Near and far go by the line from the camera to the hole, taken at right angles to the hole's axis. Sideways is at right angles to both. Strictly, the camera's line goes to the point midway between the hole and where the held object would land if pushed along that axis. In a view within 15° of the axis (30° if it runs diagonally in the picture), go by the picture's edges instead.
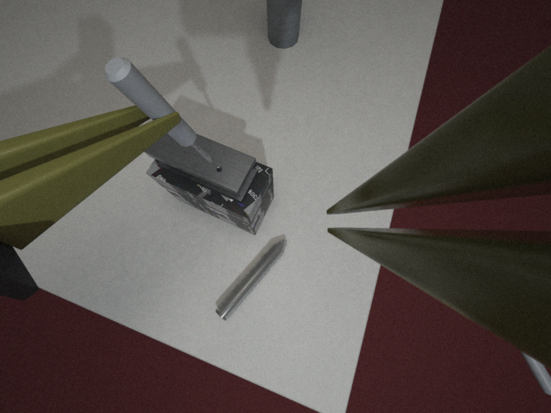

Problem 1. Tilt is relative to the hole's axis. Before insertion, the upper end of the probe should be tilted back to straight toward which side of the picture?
Right
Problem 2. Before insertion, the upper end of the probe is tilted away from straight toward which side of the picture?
Left
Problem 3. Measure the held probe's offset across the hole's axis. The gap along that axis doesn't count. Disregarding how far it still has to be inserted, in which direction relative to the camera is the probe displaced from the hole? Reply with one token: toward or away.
toward
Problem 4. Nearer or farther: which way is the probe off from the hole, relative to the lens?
Nearer
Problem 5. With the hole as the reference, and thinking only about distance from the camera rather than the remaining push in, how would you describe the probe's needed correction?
Further from the camera
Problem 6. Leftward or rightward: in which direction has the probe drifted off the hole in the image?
Leftward
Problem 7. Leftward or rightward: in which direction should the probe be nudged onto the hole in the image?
Rightward
